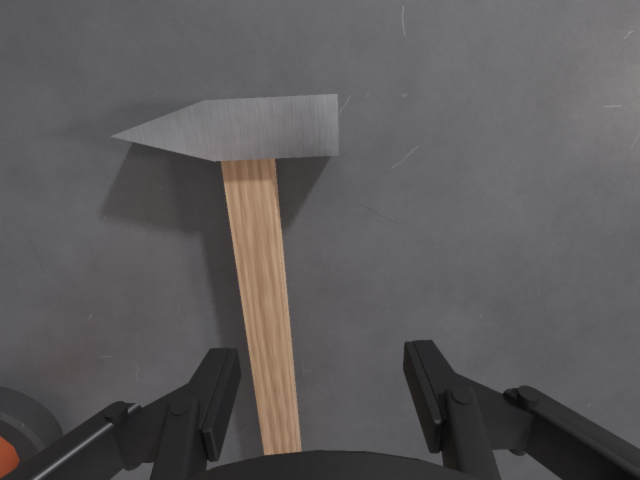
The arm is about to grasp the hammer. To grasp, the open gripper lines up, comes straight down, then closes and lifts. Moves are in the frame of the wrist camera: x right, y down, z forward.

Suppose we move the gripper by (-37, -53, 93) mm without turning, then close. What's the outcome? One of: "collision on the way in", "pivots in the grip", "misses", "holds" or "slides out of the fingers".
holds

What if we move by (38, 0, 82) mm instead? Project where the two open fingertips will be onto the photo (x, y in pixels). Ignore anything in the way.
(346, 308) and (438, 304)

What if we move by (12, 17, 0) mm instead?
(278, 417) and (442, 411)

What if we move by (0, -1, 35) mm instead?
(259, 328) and (382, 323)
